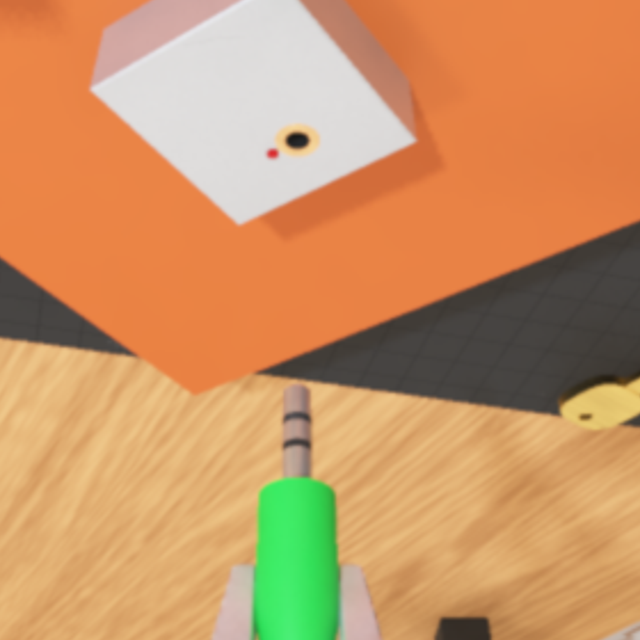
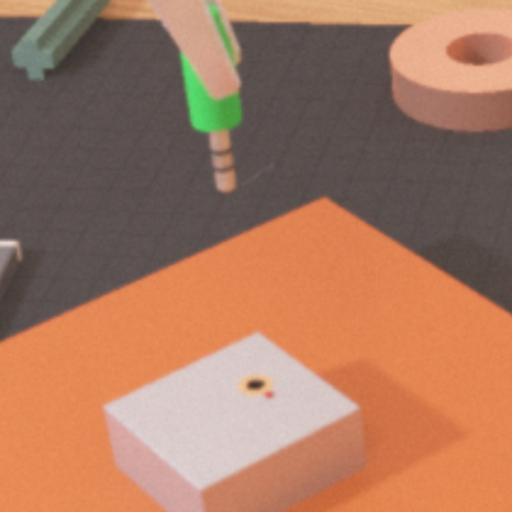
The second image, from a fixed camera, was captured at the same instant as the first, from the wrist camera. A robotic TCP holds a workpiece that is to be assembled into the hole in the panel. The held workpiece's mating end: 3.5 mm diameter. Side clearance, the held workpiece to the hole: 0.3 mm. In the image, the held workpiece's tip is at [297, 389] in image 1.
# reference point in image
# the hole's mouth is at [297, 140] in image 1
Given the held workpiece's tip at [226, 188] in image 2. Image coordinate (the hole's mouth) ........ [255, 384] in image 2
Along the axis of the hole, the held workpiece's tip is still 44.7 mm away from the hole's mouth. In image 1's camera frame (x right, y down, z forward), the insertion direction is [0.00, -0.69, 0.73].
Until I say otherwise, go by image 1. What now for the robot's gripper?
It's lined up and straight, so slide it straight in.
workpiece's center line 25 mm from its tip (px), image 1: [297, 595]
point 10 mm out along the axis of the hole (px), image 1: [297, 186]
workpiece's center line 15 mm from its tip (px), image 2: [216, 114]
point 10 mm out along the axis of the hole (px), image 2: [249, 343]
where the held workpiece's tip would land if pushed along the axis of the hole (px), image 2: [255, 385]
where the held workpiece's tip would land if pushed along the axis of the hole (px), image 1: [297, 140]
